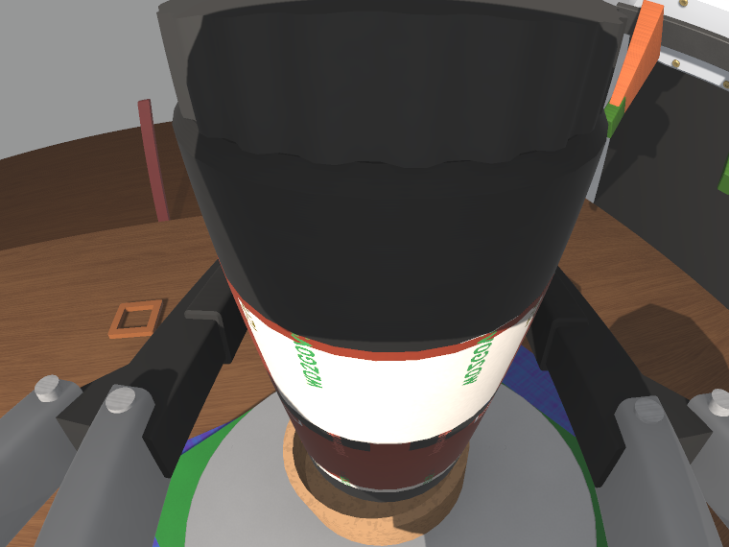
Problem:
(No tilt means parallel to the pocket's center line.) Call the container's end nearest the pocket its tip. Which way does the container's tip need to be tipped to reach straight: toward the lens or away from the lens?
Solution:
Toward the lens, by 8°.

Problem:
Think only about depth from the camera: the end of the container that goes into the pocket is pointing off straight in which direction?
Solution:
Away from the camera

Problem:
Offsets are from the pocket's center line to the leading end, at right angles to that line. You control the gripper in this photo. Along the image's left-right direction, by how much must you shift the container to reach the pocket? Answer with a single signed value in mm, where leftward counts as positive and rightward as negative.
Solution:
+5 mm

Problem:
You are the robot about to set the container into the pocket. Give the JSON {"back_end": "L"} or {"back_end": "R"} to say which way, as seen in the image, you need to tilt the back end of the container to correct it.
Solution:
{"back_end": "L"}

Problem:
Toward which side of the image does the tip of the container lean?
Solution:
Left
